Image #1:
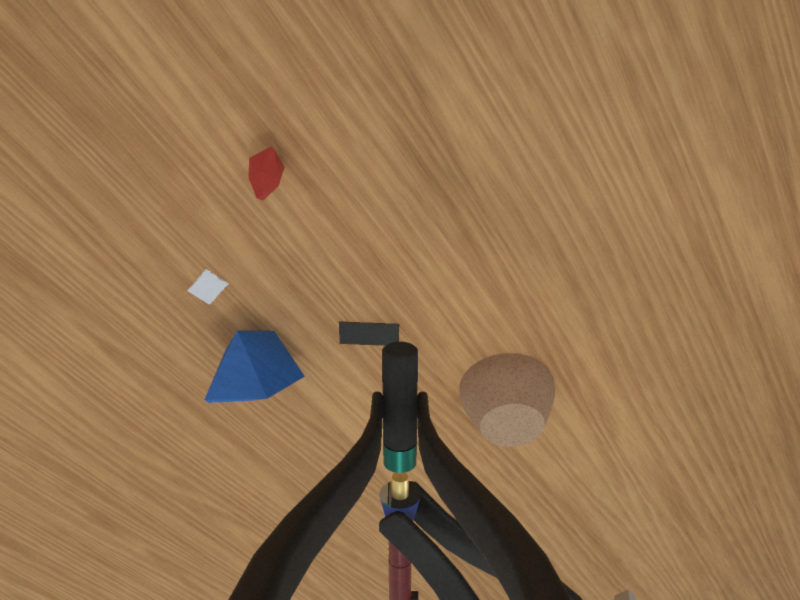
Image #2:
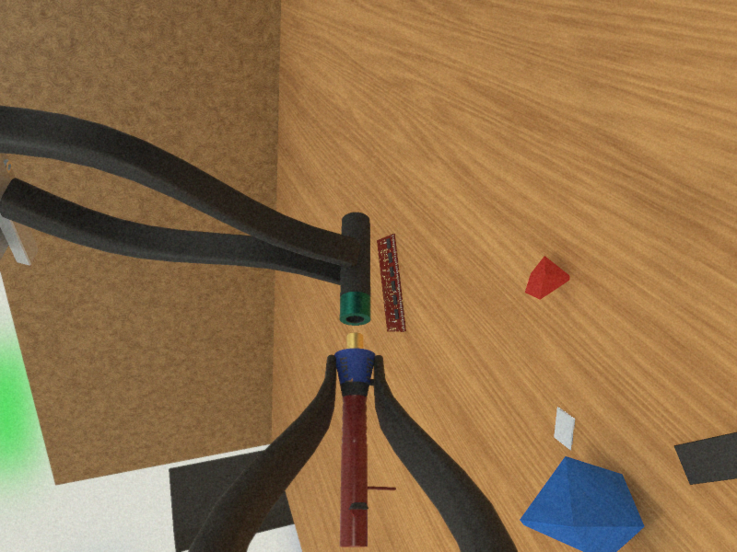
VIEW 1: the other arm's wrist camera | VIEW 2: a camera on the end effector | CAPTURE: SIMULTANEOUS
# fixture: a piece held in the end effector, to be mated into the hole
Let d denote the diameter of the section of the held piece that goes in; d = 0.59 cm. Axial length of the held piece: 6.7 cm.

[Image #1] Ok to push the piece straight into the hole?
Yes. It's lined up and straight, so guide it straight in.
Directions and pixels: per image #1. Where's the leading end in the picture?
[400, 476]
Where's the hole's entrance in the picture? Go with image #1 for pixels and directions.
[400, 462]
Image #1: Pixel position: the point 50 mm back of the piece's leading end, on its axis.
[400, 584]
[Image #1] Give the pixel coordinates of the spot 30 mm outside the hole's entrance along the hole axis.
[400, 530]
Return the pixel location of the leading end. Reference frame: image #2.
[355, 335]
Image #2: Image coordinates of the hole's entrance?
[355, 319]
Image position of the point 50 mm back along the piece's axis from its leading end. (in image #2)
[354, 485]
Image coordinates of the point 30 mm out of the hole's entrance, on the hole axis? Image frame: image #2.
[354, 402]
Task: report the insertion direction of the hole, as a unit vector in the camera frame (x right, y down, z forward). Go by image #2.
[0.00, -0.88, 0.47]
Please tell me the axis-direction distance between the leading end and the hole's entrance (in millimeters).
6.1 mm
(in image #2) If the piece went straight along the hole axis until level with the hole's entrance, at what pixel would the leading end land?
[355, 319]
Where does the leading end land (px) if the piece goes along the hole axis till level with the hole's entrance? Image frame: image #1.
[400, 462]
